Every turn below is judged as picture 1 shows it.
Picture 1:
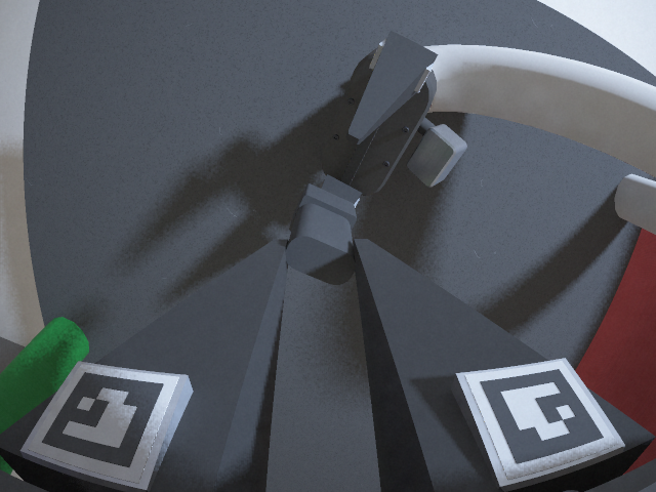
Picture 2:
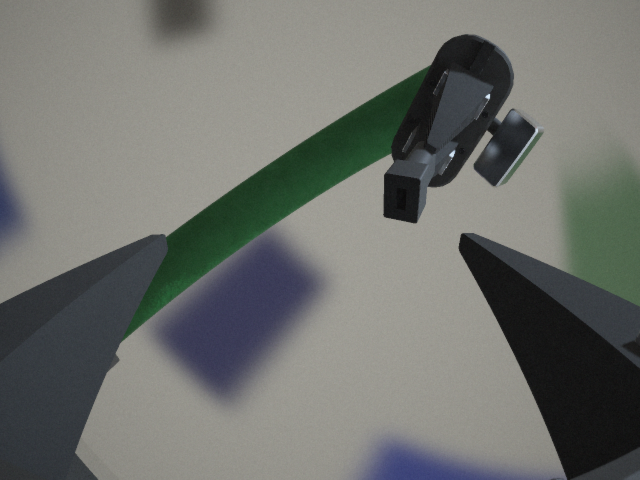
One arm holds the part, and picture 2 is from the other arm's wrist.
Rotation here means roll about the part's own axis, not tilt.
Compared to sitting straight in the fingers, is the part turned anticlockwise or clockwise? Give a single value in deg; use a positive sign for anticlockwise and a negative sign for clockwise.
-25
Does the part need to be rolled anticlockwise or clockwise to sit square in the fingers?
anticlockwise
